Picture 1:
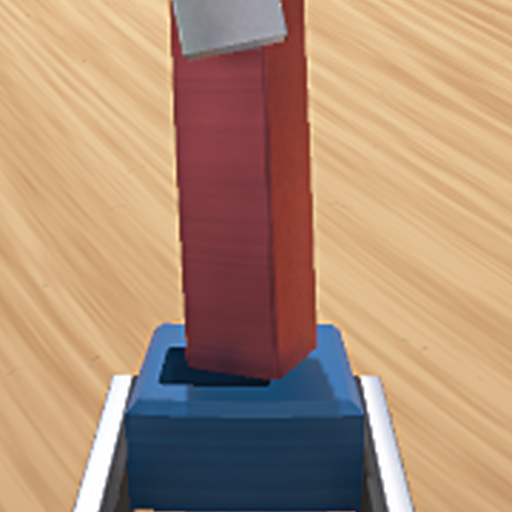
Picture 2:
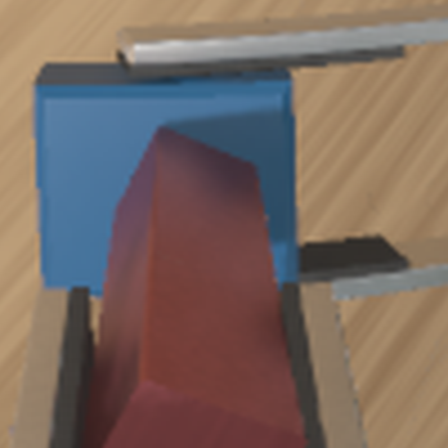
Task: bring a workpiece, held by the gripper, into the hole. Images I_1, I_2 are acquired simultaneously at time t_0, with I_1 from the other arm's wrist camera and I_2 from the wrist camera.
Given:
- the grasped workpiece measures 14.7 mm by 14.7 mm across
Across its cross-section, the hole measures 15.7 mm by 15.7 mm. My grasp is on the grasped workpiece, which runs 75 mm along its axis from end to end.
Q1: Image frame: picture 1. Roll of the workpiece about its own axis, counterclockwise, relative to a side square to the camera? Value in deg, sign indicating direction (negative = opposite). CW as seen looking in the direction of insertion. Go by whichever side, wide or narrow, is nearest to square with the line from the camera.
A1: -27
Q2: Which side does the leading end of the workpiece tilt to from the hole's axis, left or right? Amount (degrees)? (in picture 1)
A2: Right, 2 degrees
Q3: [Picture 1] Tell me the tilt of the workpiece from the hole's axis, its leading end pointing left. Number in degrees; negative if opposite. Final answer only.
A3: -2
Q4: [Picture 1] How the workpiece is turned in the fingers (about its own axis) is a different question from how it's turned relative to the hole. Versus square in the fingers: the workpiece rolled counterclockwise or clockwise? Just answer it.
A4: Clockwise
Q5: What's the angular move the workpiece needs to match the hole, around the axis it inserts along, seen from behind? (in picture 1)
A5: 26 degrees counterclockwise
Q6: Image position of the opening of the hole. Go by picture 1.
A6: (216, 366)
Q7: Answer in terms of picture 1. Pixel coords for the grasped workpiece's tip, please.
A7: (253, 356)
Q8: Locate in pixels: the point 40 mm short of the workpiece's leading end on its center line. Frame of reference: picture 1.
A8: (242, 94)
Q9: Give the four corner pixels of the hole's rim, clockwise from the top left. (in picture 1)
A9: (168, 346), (268, 347), (270, 386), (157, 384)
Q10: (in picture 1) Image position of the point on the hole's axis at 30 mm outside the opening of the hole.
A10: (214, 173)
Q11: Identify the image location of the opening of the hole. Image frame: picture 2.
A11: (189, 225)
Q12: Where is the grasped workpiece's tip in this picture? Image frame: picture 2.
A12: (185, 191)
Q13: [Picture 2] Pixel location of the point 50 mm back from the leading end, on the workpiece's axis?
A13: (186, 349)
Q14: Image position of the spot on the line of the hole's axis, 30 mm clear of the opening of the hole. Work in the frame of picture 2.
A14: (190, 303)
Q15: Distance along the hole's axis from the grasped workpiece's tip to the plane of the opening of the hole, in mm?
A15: 2 mm
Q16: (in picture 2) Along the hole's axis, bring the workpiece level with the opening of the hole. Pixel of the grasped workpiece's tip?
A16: (185, 187)
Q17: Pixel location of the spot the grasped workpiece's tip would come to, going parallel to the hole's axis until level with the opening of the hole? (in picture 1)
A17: (253, 365)
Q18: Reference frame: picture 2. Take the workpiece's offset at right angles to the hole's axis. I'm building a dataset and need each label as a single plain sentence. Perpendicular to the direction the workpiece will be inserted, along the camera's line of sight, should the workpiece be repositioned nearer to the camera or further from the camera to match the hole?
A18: It should be repositioned further from the camera.
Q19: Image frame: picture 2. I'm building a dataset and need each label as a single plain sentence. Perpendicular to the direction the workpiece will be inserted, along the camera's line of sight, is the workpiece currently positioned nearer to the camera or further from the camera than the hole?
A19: It is positioned nearer to the camera.
